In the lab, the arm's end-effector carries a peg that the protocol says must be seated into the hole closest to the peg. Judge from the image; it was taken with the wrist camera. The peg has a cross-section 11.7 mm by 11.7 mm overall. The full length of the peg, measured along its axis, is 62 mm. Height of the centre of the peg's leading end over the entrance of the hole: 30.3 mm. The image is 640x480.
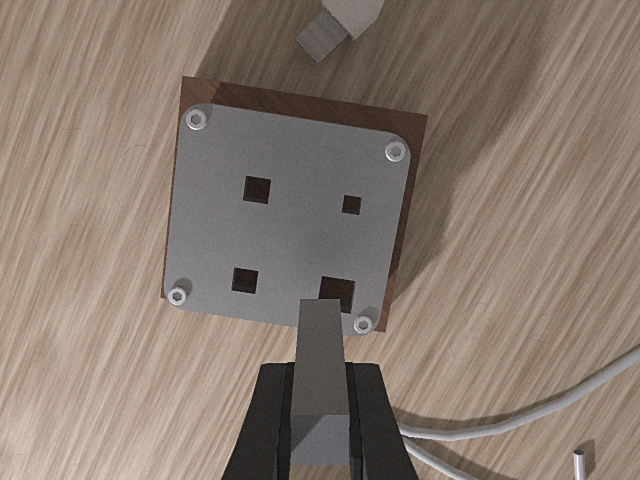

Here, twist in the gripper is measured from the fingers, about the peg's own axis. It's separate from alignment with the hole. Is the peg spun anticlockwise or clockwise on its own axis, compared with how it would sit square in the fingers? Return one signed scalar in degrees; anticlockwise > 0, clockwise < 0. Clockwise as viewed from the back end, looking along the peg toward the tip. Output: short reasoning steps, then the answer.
Across its tip, its midline runs from (300, 317) to (339, 317)
Square in the fingers, that would run from (300, 317) to (339, 317)
So it's rolled about 0°
Final answer: 0
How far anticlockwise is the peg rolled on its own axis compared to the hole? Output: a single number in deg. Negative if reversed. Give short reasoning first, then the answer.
Across its tip, its midline runs from (300, 317) to (339, 317)
Matched to the hole, that would run from (300, 314) to (339, 320)
So it's rolled about 9° anticlockwise
Final answer: 9
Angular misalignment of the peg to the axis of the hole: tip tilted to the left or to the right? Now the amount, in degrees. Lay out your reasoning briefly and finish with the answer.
Tip at (320, 317)
50 mm back along its center line: (320, 408)
If it were straight, that would be at (315, 399)
The difference has a component of 4.3 px to the right
At about 4.55 px/mm, that's 4.3 / 4.55 = 0.9 mm
Its back end leans asin(0.9 / 50) = 1° that way, so its tip points to the left
Final answer: Left, 1 degree
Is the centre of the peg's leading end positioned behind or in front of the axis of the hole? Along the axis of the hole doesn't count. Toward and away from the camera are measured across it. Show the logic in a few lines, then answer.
Tip at (320, 317), hole at (336, 295)
Gap along the axis ≈ 30.3 mm
Pushed straight in, it lands at (321, 285)
Its miss has a component of 8.9 px toward the viewer
Scale that way ≈ 2.73 px/mm
Offset = 8.9 / 2.73 = 3.3 mm
Final answer: In front
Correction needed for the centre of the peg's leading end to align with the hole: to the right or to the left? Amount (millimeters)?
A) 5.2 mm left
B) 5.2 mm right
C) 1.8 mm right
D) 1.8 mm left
B
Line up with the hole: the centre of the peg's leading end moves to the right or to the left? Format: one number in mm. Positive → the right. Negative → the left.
5.2
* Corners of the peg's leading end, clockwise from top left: (300, 299), (339, 299), (339, 335), (300, 335)
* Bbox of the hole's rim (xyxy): [316, 275, 356, 313]
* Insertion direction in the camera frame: [0.02, -0.24, 0.97]
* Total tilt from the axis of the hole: 3 degrees
